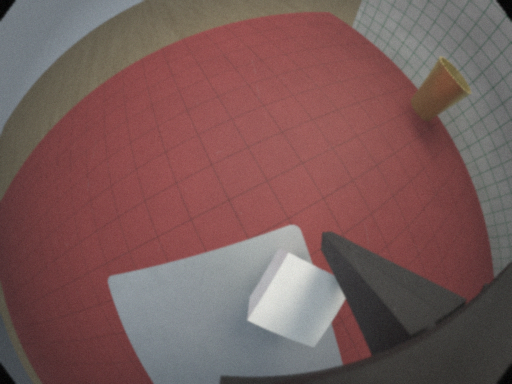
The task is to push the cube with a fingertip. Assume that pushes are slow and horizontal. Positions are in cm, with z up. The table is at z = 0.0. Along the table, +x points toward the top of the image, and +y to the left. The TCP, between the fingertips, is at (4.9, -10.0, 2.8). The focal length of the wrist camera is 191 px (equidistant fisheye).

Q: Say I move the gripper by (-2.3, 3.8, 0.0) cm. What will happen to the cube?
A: It slides, and turns counterclockwise by about 35° (seen from above).

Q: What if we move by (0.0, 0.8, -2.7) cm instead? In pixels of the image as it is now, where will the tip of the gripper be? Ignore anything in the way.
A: (306, 240)

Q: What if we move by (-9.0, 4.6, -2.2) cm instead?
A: (266, 333)
